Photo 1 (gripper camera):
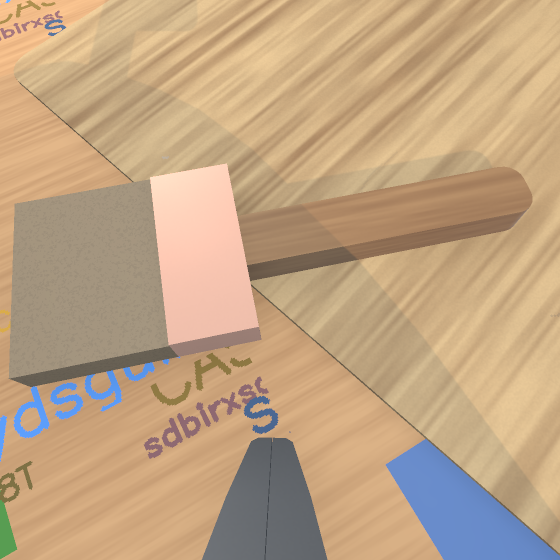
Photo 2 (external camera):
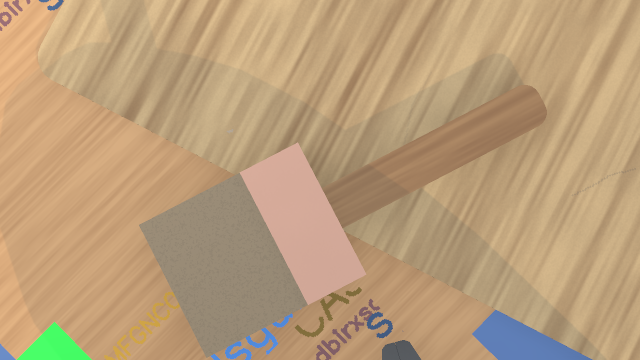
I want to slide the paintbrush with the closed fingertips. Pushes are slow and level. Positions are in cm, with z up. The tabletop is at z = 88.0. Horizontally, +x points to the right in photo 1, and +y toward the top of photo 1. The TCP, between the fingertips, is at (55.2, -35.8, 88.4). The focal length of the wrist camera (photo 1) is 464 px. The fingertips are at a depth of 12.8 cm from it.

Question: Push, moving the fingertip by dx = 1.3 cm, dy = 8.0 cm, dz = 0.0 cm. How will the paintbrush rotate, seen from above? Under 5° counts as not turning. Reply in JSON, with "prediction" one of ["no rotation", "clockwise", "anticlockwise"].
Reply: {"prediction": "anticlockwise"}

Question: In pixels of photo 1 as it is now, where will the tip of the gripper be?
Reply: (310, 198)

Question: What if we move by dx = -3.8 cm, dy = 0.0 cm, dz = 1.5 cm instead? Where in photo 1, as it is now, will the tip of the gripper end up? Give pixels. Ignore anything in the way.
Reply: (118, 438)

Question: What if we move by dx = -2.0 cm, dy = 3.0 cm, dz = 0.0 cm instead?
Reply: (206, 338)

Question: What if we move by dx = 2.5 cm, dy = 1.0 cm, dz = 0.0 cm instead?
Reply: (361, 404)
